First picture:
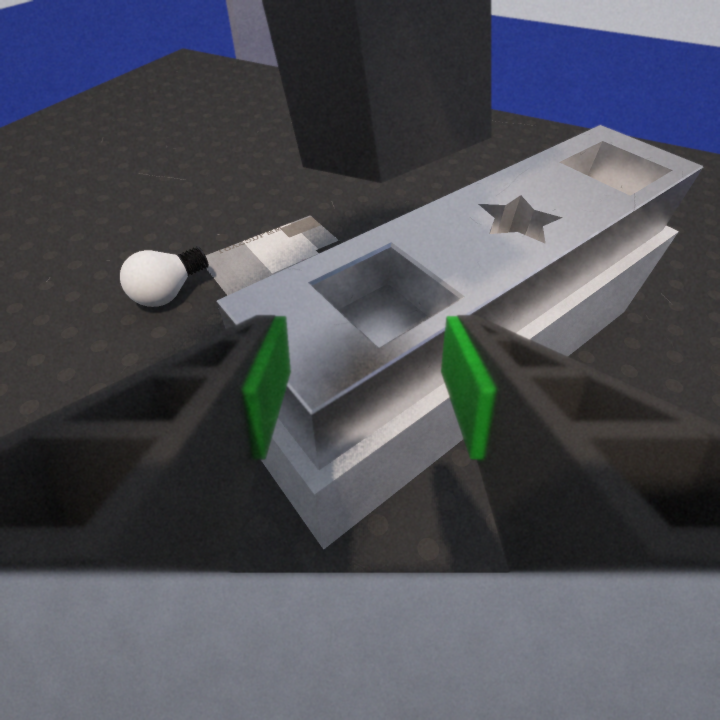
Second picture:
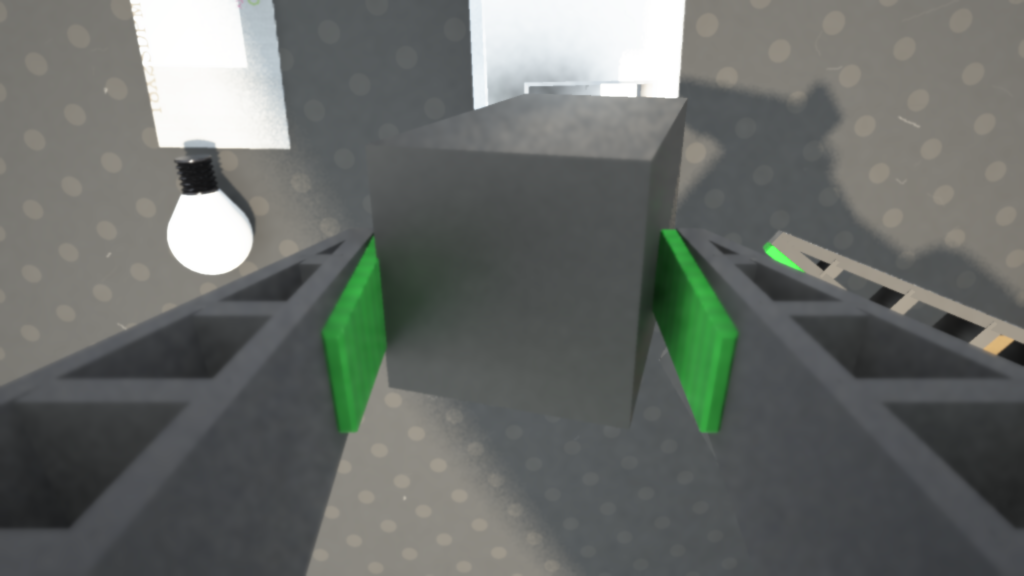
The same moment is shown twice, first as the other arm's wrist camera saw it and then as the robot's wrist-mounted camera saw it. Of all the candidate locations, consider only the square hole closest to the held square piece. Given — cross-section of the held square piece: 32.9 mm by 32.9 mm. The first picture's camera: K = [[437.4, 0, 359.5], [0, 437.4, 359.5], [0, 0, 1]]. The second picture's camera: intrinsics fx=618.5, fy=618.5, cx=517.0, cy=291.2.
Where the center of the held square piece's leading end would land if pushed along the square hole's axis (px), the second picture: (580, 145)
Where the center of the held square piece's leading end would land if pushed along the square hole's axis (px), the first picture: (382, 284)
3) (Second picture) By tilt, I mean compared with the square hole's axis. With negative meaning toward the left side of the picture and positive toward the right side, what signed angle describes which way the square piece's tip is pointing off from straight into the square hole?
+17°
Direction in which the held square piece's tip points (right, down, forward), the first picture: [0.18, 0.78, 0.60]
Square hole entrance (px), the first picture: (385, 289)
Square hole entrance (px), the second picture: (589, 148)
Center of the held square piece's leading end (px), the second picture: (599, 176)
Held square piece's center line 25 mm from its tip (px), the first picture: (376, 26)
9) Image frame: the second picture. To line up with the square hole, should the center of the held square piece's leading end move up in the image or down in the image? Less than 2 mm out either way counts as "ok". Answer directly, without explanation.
ok
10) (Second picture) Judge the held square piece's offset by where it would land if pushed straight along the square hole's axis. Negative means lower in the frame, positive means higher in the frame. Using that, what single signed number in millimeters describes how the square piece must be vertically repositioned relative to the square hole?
-1 mm
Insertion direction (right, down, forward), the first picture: [-0.02, 0.63, 0.78]
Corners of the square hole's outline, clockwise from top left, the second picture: (528, 86), (653, 83), (646, 206), (530, 208)
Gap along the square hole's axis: 42 mm
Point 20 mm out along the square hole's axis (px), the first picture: (390, 235)
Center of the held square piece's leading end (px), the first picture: (392, 153)
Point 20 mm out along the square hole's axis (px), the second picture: (598, 161)
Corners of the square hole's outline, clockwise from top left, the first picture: (312, 282), (391, 244), (460, 296), (379, 345)
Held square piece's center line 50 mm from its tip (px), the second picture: (535, 250)
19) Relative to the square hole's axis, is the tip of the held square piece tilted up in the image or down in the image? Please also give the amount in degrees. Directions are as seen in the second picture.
Up, 1°
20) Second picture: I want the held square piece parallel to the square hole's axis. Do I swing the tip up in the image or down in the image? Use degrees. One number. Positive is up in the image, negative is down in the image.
-1
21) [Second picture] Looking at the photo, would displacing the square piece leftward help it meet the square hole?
No
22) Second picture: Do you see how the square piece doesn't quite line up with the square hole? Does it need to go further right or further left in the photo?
It needs to go further right.
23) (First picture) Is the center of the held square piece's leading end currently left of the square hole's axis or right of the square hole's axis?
Left
